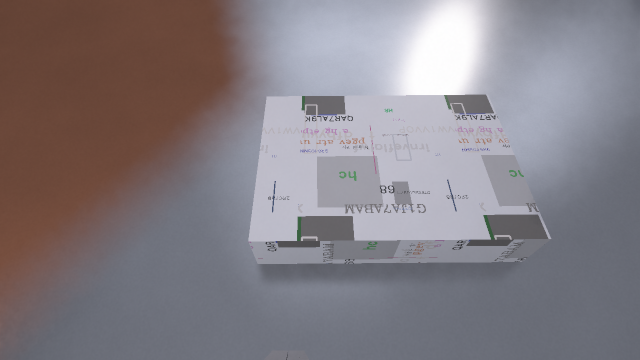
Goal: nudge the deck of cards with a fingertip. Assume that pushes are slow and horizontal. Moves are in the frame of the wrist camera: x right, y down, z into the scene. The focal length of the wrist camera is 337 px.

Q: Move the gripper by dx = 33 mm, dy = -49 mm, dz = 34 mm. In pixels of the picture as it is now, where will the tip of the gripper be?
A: (380, 187)

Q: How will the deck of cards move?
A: It slides along with almost no turn.

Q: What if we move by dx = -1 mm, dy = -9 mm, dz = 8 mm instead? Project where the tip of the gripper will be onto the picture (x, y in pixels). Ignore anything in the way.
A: (287, 316)
